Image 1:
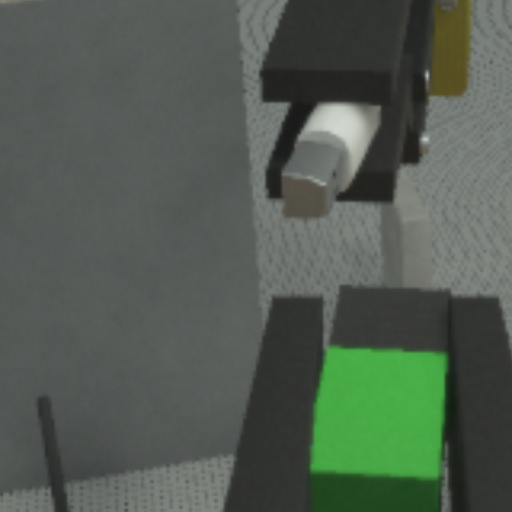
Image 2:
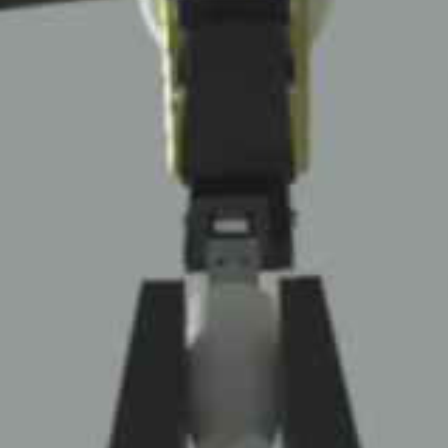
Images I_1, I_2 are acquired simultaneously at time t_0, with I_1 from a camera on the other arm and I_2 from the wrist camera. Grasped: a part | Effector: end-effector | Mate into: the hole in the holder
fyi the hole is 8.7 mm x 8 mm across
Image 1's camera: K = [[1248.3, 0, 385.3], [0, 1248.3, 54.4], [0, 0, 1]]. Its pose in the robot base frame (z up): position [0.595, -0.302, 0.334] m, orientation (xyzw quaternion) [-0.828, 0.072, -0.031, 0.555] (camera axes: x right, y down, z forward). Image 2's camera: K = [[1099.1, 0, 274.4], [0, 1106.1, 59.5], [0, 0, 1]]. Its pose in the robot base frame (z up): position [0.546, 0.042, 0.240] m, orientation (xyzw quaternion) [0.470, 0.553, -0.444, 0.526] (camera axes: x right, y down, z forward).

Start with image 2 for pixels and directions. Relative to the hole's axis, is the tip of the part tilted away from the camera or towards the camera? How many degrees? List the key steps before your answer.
If it were straight, the part would be seen about 33° from end-on
It's seen about 40° from end-on
Its tail end leans 40 - 33 = 7° away from the camera, so its tip points towards the camera
Final answer: towards, 7 degrees
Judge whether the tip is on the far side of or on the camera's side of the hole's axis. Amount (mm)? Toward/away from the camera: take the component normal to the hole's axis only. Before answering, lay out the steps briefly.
Image 2: tip at (233, 255), hole at (231, 228)
Image 1: tip at (304, 198), hole at (395, 335)
Let g be the gap along the axis, d the offset away from image 2's camera, and s the offset to the right in image 2
s ≈ 0.4 mm
In image 2 it looks 4.3 mm out along the axis: 0.53 g + 0.85 d = 4.3
In image 1 it looks -17.0 mm across the axis (right is positive): 0.99 d + 0.13 s = -17.0
Solving: g = 35.7 mm, d = -17.2 mm
Final answer: camera's side, 17.2 mm
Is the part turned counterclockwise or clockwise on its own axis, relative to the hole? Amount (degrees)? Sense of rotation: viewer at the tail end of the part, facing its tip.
clockwise, 1 degree
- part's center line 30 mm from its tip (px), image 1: (348, 115)
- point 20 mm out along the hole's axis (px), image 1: (405, 252)
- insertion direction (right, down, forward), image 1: [-0.08, 0.40, -0.91]
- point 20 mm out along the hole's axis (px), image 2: (230, 288)
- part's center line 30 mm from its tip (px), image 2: (233, 399)
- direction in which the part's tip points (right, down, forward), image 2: [-0.03, -0.50, 0.86]
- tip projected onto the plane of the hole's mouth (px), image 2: (233, 150)
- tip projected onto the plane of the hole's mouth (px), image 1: (265, 334)
